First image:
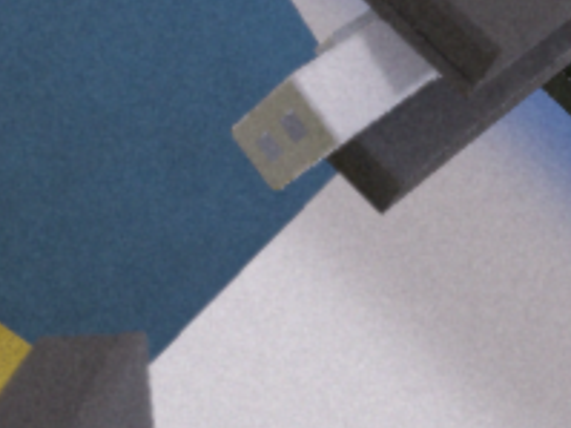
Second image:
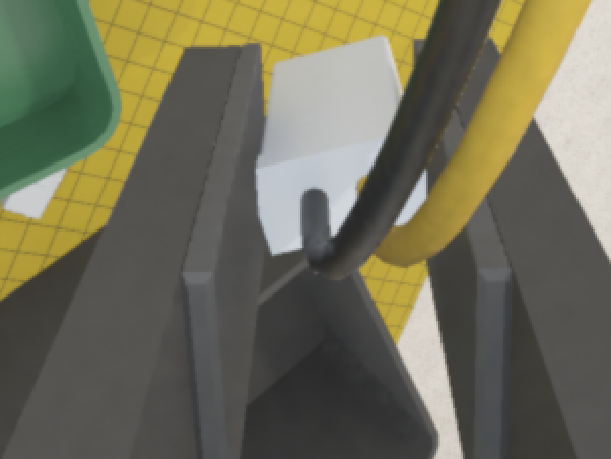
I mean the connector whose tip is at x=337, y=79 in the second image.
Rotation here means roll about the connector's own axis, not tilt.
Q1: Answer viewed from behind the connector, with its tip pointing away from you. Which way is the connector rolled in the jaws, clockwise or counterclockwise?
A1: counterclockwise
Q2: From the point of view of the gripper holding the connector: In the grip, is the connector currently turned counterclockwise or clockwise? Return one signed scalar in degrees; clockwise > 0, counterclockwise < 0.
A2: -14
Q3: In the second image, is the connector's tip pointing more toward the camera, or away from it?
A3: away
